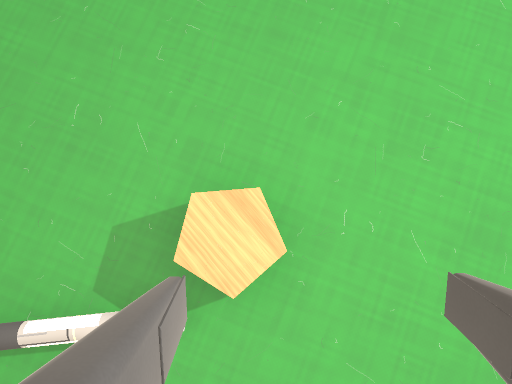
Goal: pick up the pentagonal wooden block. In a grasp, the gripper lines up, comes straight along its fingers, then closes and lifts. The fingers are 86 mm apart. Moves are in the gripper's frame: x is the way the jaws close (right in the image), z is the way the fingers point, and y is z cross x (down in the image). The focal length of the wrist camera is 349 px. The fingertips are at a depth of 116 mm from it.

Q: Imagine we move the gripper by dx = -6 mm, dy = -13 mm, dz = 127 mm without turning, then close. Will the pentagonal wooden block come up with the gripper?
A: No

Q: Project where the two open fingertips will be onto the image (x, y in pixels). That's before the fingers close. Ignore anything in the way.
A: [212, 192] and [338, 190]

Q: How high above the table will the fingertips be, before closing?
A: 8 mm
